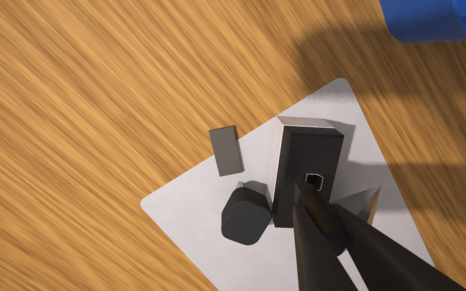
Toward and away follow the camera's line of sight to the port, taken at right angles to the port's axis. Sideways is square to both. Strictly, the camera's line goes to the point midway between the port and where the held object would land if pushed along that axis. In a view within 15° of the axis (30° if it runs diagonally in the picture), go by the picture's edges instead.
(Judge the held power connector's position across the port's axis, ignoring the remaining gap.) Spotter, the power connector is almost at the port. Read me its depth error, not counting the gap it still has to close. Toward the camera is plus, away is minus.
+9.1 mm
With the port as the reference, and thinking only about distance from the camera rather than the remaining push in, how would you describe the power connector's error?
Closer to the camera than the target
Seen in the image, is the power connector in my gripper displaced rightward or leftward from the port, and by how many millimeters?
Leftward, 9.0 mm
